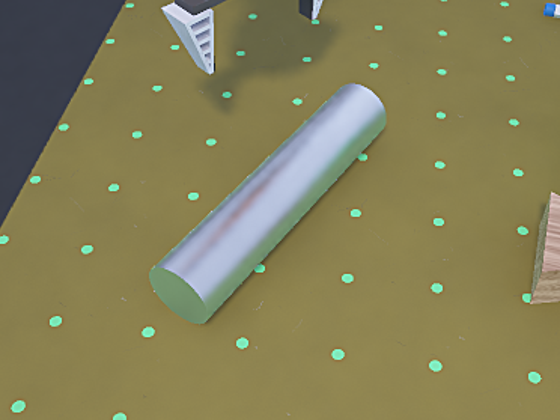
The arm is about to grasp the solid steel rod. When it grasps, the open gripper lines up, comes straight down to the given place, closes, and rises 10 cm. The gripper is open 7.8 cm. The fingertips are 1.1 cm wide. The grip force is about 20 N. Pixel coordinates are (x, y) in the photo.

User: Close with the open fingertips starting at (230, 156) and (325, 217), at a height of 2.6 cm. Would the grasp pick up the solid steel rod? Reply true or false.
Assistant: false
